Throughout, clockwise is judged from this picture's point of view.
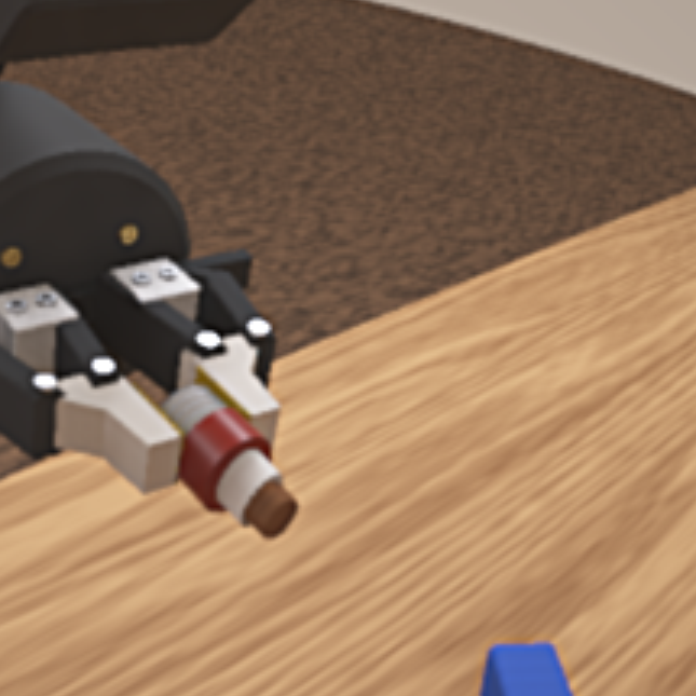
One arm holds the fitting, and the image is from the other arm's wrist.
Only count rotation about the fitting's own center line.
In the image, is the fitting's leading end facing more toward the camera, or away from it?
Toward
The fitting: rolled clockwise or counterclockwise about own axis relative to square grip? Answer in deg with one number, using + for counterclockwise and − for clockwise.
-30
